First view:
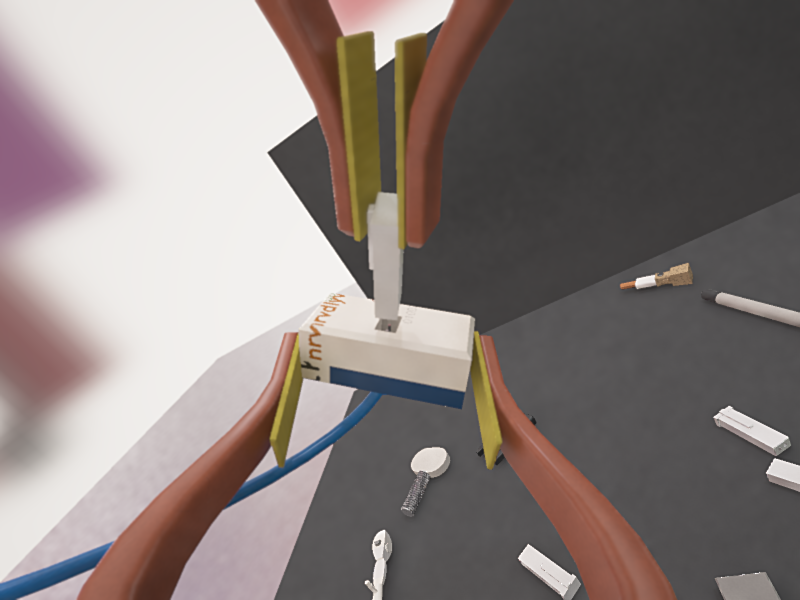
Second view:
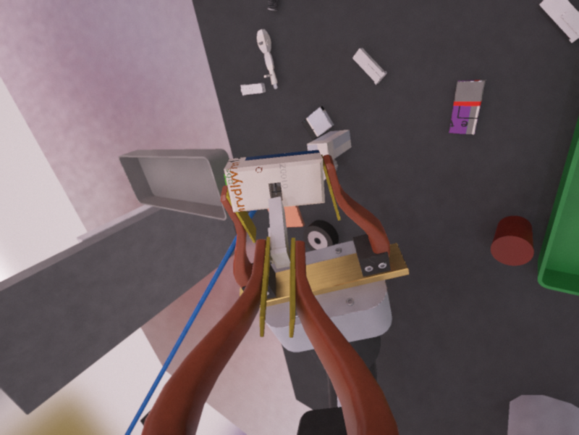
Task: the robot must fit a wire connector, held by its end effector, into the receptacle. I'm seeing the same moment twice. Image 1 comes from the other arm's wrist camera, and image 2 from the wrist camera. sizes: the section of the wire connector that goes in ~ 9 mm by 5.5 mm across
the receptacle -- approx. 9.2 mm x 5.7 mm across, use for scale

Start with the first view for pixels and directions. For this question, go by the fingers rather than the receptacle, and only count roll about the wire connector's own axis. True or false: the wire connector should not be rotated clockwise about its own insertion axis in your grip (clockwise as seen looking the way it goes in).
False
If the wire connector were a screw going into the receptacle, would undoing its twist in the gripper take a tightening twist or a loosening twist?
It would take a tightening twist of 14 degrees.
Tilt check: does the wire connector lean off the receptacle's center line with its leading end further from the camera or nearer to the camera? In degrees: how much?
Further, 22°
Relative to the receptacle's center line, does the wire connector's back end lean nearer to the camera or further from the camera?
Nearer
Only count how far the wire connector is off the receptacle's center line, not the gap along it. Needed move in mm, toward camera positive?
-3.0 mm
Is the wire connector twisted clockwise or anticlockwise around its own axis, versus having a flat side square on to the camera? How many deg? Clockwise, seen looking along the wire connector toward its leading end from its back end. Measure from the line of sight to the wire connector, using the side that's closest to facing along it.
Clockwise, 7°
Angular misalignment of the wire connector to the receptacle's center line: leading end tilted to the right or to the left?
Right
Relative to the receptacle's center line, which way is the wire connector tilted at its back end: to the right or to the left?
Left
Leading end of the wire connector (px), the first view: (388, 305)
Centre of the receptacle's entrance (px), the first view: (388, 322)
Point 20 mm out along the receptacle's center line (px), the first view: (394, 251)
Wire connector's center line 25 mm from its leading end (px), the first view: (389, 227)
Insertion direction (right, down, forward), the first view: [-0.08, 0.89, 0.46]
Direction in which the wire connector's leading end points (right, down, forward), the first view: [-0.04, 0.65, 0.76]
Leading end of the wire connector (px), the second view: (276, 204)
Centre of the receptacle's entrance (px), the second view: (275, 192)
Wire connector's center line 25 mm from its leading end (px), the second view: (280, 250)
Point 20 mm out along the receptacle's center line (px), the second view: (274, 211)
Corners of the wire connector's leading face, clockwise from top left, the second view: (268, 198), (280, 196), (284, 209), (272, 211)
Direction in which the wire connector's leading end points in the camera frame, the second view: [-0.10, -0.77, 0.64]
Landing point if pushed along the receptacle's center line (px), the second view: (276, 198)
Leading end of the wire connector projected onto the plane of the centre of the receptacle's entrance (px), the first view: (386, 328)
